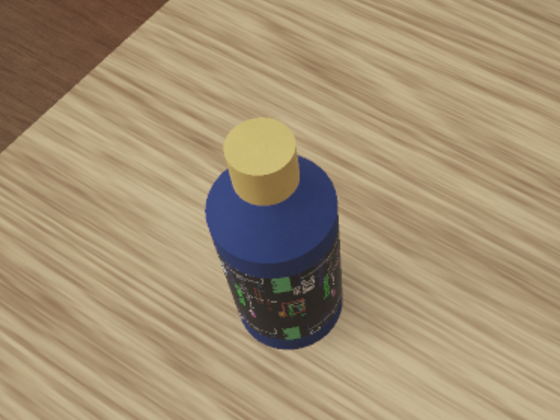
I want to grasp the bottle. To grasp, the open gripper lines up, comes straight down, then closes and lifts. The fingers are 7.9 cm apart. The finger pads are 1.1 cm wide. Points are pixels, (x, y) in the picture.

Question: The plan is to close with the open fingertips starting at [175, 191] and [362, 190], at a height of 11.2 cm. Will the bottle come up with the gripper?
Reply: Yes.
